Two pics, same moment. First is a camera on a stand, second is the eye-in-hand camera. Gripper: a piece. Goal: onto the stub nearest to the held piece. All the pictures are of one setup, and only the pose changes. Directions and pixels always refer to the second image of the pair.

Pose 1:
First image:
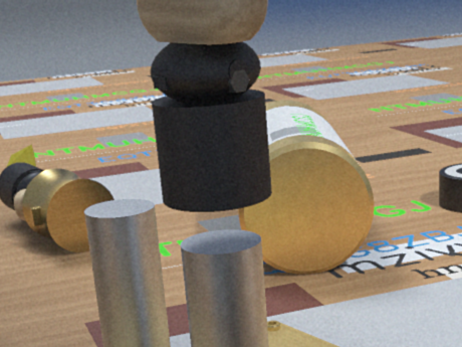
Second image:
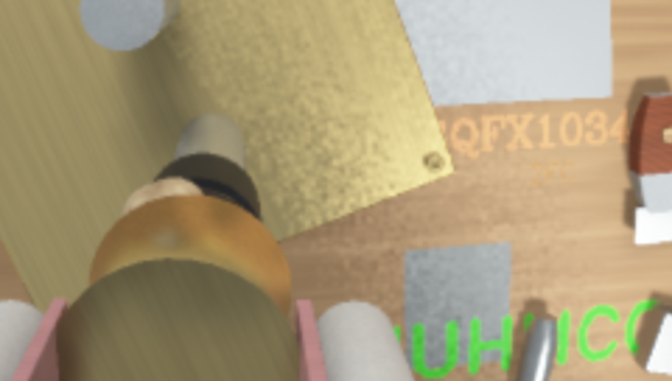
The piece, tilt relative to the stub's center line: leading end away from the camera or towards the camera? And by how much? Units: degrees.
0°

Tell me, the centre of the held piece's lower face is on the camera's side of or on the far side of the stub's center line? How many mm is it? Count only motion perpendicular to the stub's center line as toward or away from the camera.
0 mm
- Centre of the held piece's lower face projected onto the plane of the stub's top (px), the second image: [205, 195]
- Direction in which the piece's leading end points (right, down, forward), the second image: [0.01, -0.32, 0.95]

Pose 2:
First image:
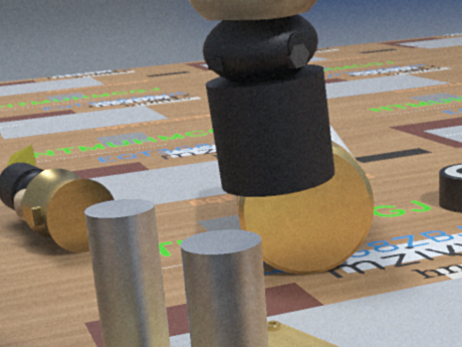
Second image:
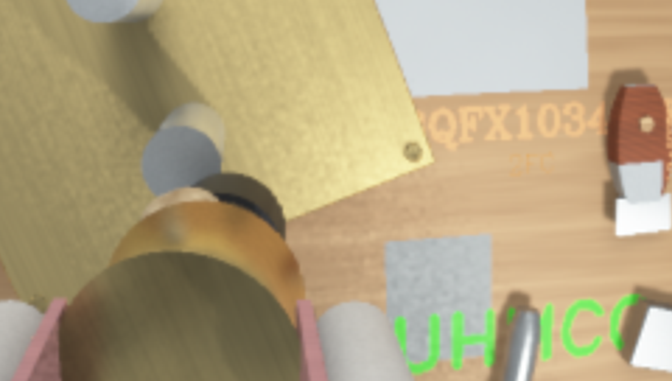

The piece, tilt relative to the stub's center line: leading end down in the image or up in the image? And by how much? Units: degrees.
0°

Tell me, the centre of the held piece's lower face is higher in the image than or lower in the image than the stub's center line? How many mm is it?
11 mm lower
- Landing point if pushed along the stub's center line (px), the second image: [230, 212]
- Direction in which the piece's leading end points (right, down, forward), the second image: [0.08, -0.26, 0.96]

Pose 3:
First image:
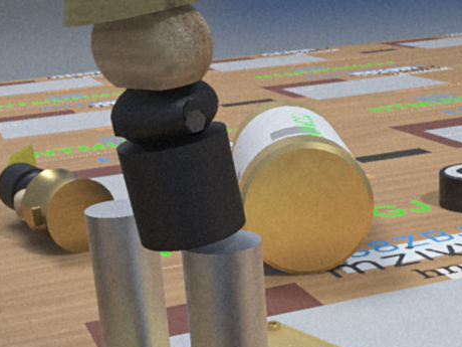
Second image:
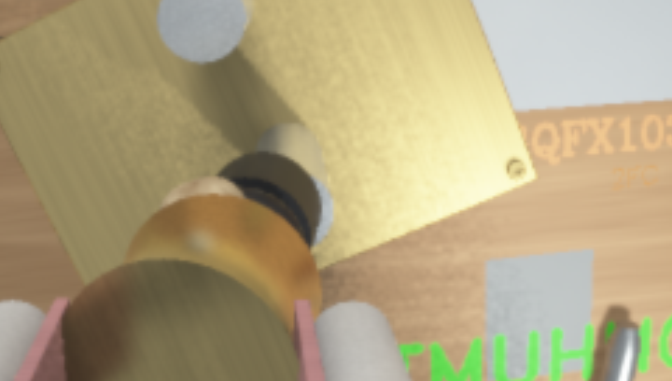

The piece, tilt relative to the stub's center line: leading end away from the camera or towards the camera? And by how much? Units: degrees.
0°

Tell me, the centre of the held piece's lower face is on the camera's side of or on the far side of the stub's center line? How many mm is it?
2 mm to the camera's side
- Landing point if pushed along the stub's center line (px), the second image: [264, 203]
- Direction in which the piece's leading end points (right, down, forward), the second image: [0.18, -0.32, 0.93]

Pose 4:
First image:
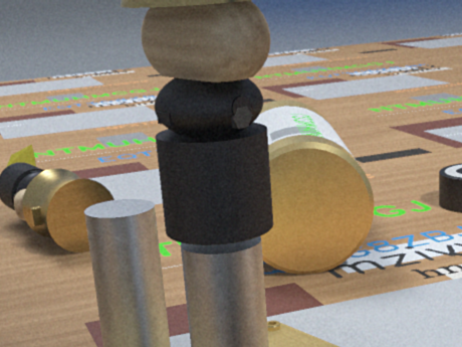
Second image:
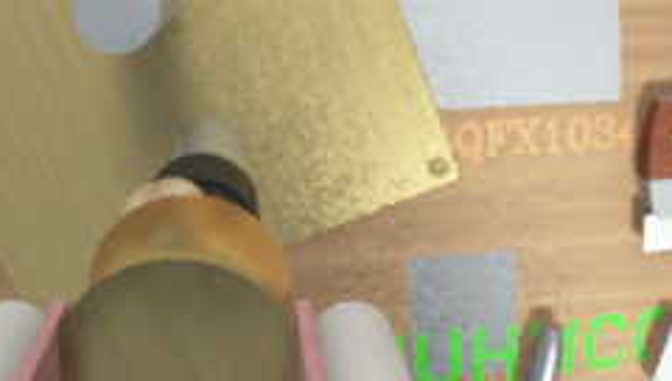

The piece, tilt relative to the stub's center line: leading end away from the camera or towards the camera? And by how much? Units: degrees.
0°

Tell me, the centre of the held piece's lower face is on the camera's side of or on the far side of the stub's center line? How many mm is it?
0 mm
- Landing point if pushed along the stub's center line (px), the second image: [202, 204]
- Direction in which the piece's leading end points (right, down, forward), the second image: [0.00, -0.32, 0.95]
